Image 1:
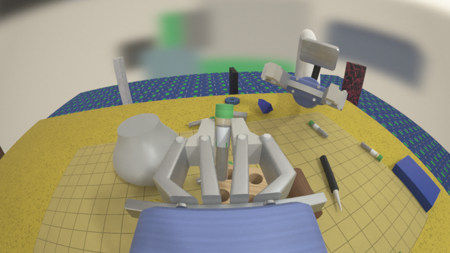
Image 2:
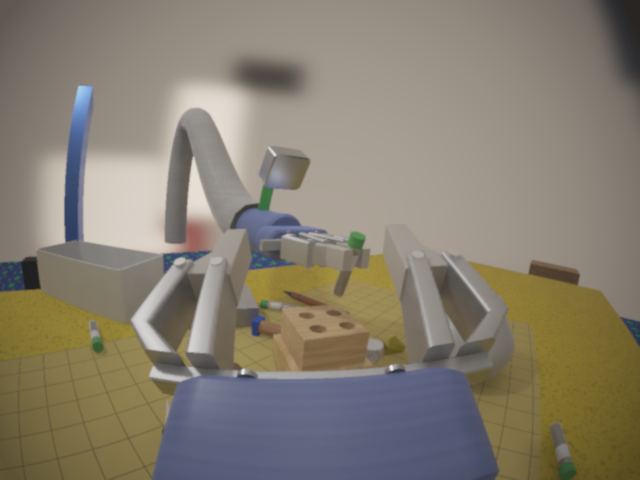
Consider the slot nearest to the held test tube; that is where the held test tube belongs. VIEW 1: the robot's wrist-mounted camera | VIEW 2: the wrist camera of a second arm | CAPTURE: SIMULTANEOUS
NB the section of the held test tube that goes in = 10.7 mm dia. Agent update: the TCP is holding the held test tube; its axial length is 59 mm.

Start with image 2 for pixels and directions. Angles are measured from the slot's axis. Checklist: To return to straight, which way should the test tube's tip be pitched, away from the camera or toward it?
The tip should be pitched 17.8° toward the camera.
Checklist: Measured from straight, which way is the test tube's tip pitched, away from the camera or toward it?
The tip is pitched 17.8° away from the camera.
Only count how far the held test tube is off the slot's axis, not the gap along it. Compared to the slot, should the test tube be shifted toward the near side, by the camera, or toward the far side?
Toward the far side, 1.8 mm.
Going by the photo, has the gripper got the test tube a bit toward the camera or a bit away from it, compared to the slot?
A bit toward the camera, 1.8 mm.
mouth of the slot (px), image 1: (221, 195)
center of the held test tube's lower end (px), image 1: (220, 179)
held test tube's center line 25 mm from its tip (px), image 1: (222, 150)
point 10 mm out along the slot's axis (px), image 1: (221, 188)
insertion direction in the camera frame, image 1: [0.02, 0.85, 0.53]
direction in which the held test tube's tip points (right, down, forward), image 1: [-0.05, 0.98, 0.20]
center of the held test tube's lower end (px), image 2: (338, 294)
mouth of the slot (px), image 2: (334, 313)
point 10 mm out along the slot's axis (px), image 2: (335, 302)
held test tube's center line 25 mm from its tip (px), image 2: (346, 270)
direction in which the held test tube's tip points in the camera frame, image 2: [-0.23, 0.86, 0.45]
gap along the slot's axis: 19.2 mm
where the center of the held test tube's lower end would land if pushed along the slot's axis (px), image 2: (335, 314)
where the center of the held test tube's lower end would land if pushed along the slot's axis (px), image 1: (221, 193)
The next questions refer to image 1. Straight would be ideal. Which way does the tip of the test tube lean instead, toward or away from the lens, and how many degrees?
Toward the lens, 19.9°
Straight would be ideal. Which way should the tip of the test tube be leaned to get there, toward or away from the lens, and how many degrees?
Away from the lens, 19.9°
